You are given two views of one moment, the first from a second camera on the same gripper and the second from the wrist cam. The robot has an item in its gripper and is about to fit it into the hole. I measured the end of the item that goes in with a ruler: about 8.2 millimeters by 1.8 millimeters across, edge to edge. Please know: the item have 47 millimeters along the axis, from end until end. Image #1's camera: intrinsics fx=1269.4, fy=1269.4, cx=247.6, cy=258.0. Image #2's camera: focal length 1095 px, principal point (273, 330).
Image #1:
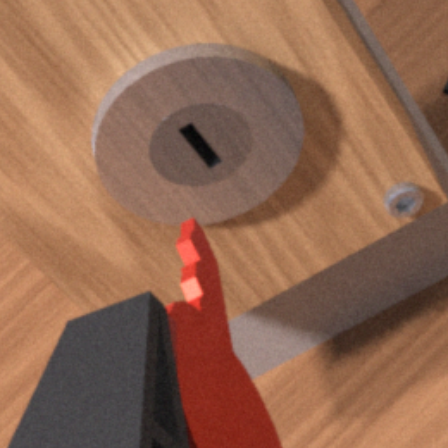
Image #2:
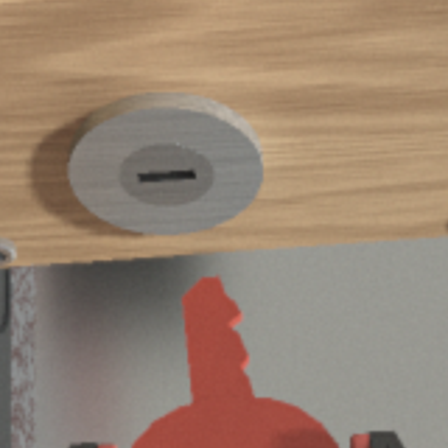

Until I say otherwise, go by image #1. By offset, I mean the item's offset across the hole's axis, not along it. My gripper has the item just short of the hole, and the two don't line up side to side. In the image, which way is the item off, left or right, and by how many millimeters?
Left, 3.7 mm

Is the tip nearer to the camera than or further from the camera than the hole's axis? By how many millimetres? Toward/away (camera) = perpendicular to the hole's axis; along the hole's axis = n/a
nearer, 5.0 mm

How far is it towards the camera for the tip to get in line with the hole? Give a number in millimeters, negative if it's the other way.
-5.0

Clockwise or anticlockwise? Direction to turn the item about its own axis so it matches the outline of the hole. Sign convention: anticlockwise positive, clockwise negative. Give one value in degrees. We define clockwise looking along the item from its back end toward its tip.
3

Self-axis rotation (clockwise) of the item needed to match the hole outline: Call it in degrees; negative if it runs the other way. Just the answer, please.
-3

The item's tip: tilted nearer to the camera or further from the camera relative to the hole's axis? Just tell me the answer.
further

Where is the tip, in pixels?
(192, 226)

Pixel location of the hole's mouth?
(200, 145)

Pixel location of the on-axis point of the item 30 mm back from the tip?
(221, 410)

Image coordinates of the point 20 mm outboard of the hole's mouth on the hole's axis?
(227, 243)

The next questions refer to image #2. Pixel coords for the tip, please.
(210, 280)

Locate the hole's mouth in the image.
(166, 176)

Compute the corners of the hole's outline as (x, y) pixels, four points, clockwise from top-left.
(137, 173), (194, 169), (196, 178), (139, 182)

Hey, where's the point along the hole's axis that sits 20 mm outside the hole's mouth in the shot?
(168, 286)

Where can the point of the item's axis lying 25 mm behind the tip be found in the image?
(228, 440)

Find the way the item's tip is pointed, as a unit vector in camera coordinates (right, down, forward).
[-0.12, -0.82, 0.56]

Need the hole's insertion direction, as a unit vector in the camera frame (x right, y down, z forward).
[-0.06, -0.85, 0.53]

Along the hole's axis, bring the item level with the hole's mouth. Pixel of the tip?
(205, 165)

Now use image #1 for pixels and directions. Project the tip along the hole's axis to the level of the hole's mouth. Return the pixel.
(166, 124)

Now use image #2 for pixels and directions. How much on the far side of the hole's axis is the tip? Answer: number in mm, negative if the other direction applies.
-2.3
